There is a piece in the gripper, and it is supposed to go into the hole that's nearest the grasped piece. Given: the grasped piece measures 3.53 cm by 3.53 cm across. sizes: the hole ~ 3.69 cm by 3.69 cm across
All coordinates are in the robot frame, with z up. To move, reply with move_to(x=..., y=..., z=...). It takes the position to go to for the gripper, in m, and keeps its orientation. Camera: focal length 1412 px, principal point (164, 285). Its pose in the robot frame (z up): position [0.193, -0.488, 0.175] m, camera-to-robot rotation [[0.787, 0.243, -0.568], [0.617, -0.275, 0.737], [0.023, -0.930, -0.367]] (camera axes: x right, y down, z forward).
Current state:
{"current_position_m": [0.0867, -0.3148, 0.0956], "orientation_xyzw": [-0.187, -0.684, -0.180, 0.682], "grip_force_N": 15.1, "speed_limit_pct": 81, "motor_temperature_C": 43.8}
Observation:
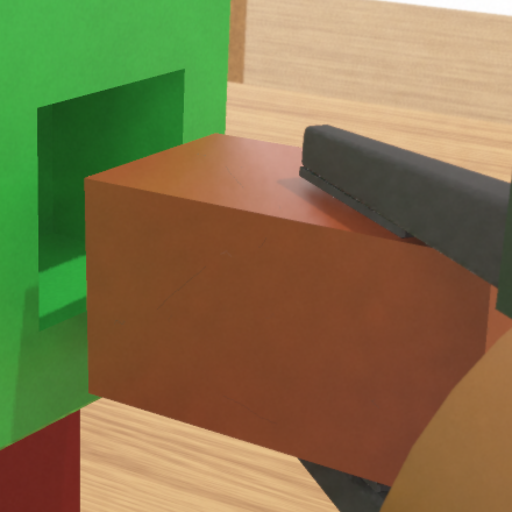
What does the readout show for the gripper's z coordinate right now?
0.0956 m

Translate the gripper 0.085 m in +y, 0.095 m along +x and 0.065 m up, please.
move_to(x=0.1817, y=-0.2298, z=0.1606)

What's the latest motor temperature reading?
43.8 C
